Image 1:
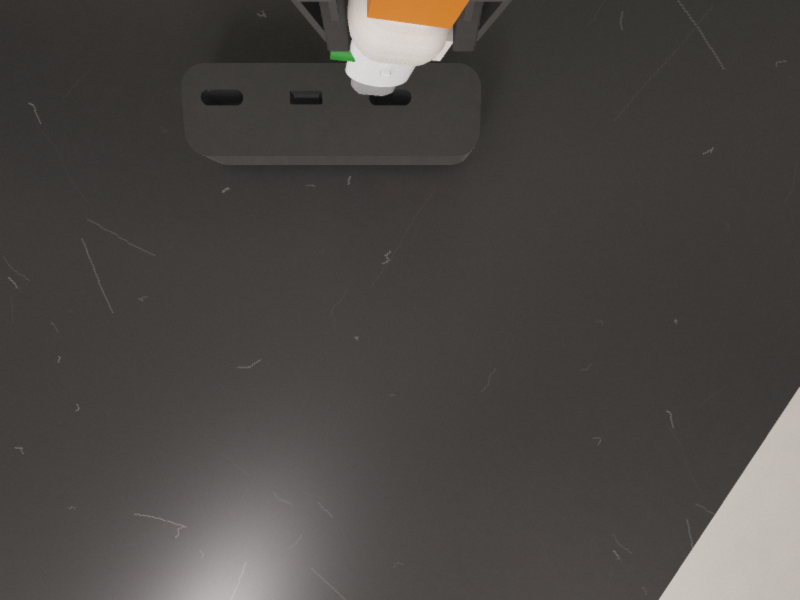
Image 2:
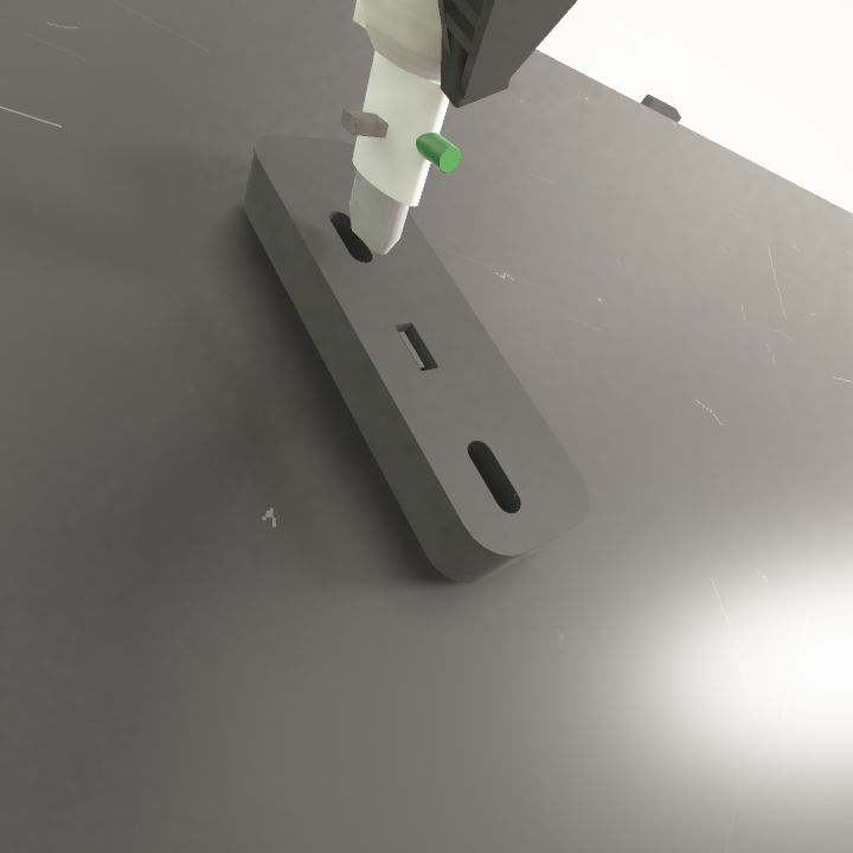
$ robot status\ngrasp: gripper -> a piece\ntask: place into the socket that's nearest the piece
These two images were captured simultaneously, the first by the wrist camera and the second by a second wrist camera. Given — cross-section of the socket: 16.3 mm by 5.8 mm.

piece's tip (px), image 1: x=371, y=89
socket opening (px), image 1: x=390, y=97
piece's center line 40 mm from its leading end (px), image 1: x=396, y=27
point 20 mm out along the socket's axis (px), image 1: x=388, y=73
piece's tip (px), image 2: x=369, y=240
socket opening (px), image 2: x=350, y=236
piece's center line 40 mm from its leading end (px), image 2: x=423, y=26
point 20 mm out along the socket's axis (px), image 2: x=382, y=160
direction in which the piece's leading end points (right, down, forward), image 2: [-0.30, 0.70, 0.65]
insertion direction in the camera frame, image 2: [-0.42, 0.52, 0.74]
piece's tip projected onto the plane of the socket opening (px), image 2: x=360, y=258
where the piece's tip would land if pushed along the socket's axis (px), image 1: x=372, y=95
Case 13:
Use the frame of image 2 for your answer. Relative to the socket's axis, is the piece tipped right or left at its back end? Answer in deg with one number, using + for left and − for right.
9
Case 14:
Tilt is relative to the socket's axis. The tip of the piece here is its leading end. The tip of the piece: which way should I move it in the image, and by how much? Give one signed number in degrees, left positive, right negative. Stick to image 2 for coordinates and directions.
9°
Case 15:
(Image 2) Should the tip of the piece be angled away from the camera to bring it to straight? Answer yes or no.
yes
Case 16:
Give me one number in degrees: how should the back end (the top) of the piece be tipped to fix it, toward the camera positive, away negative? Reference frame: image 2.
+10°
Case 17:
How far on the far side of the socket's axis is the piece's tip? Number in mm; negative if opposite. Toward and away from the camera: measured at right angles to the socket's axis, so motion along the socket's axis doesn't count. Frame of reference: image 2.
-5.6
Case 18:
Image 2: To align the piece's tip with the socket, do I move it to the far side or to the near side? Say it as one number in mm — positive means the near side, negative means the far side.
-5.6
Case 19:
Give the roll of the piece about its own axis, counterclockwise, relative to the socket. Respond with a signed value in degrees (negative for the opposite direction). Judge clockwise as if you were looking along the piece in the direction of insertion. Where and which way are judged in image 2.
0
